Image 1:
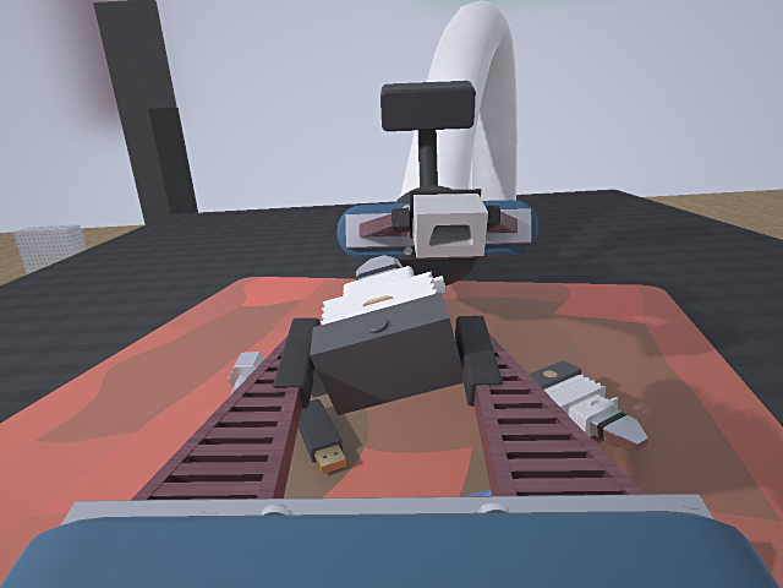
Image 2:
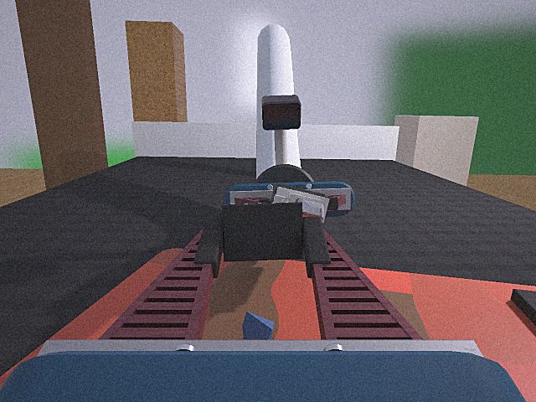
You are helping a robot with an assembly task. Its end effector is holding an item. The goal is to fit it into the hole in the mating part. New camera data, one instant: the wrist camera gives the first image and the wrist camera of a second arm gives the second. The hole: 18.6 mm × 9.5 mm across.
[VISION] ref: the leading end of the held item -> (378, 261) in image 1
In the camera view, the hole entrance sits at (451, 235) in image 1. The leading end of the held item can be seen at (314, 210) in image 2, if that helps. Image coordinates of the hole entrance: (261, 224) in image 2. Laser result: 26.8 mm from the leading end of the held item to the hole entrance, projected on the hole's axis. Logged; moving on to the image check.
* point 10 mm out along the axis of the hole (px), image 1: (454, 246)
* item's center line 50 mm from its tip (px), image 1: (387, 344)
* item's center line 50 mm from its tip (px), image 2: (297, 203)
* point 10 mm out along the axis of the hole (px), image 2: (260, 221)
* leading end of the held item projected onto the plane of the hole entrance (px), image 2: (324, 215)
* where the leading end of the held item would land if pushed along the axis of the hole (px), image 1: (378, 231)
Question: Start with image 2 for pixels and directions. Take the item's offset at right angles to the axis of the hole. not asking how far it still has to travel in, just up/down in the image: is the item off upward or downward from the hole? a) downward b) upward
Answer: b
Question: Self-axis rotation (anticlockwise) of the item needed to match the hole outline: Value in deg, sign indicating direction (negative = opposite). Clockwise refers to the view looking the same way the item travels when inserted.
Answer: -15
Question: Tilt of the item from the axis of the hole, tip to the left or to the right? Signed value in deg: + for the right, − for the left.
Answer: +3
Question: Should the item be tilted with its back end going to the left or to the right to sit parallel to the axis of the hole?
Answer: right
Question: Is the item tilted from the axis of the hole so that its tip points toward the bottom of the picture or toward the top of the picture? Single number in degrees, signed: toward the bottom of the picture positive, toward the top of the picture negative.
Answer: +1
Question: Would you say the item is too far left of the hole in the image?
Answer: No
